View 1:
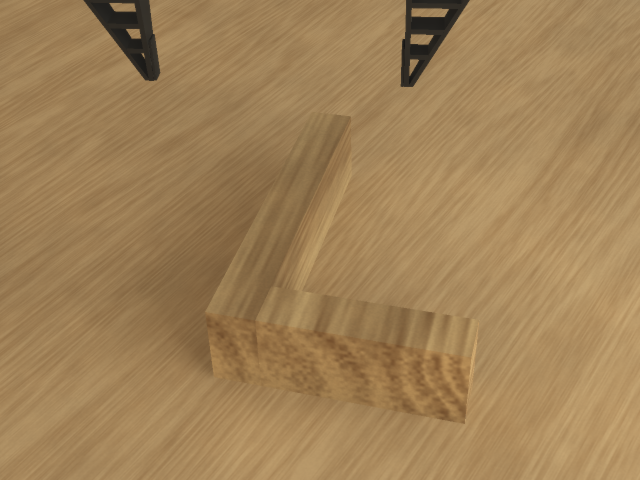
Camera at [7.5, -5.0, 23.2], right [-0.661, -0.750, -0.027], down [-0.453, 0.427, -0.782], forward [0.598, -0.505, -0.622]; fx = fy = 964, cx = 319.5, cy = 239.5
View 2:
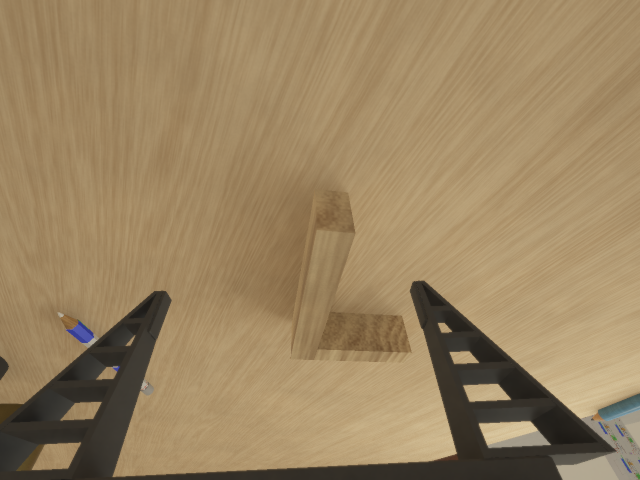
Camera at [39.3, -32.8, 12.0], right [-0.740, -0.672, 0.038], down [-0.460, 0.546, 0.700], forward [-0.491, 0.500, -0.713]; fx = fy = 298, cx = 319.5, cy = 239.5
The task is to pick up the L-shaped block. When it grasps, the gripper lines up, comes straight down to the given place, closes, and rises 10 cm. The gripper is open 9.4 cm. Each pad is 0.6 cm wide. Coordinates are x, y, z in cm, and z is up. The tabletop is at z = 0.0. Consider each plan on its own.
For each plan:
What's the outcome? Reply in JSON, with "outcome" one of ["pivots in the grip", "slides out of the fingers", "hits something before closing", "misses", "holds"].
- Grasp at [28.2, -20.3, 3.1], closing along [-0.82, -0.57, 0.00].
{"outcome": "misses"}
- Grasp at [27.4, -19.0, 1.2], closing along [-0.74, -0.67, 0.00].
{"outcome": "holds"}
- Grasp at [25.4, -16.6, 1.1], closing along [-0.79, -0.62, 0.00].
{"outcome": "hits something before closing"}
